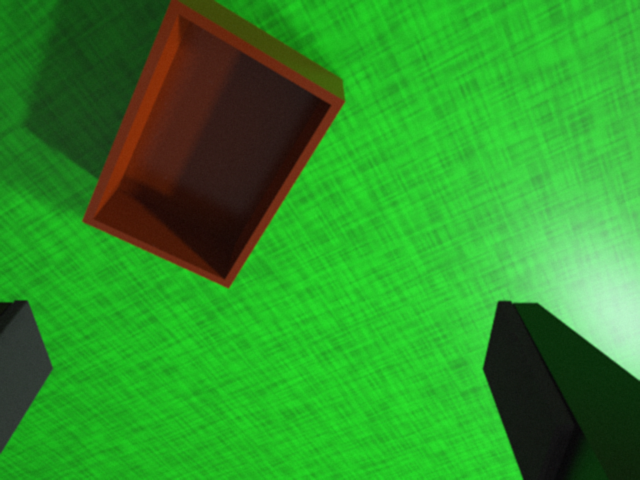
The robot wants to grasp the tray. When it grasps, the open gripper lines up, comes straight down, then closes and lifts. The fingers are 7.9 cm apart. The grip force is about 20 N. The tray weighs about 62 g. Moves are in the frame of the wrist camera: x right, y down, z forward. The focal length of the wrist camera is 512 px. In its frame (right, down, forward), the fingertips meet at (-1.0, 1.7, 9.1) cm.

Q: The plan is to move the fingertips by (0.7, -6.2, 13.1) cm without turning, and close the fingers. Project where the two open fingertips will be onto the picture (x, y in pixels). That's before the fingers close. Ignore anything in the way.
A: (223, 136) and (405, 136)

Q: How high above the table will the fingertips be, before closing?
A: 2.6 cm

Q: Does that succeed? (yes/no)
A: yes
